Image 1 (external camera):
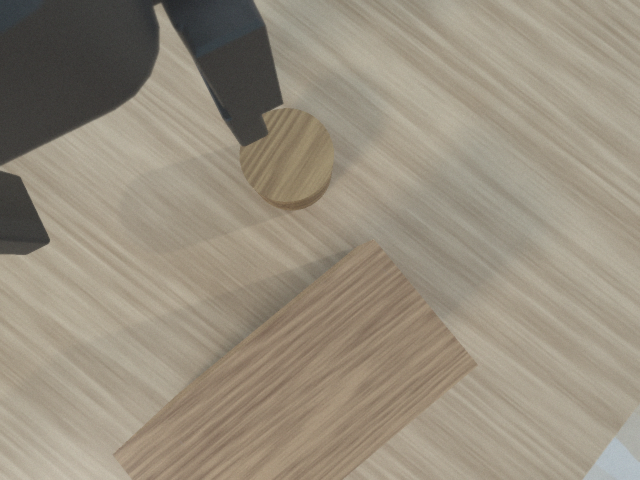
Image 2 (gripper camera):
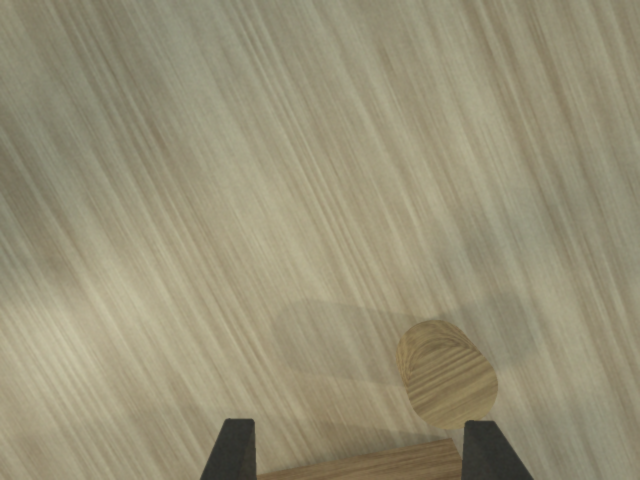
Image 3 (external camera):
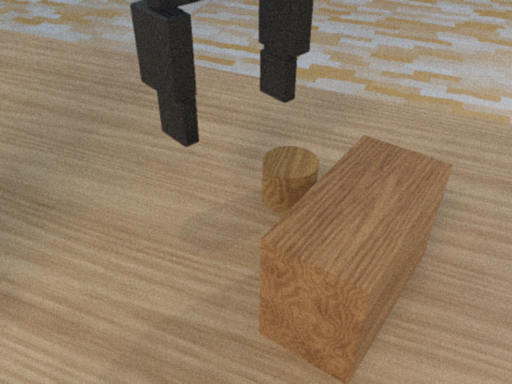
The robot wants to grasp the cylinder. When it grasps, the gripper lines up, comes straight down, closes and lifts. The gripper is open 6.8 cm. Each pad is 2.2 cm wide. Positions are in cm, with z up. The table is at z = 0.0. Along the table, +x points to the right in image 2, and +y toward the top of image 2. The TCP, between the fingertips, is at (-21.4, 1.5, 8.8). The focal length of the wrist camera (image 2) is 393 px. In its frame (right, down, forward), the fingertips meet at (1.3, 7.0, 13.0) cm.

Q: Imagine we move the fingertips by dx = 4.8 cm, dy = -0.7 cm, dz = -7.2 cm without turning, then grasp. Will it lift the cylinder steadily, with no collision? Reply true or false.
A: true

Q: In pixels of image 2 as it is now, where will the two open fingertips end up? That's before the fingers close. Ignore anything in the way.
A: (374, 368) and (508, 369)

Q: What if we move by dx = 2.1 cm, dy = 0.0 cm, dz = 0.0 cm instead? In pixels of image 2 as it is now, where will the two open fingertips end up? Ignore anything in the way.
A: (319, 452) and (526, 454)
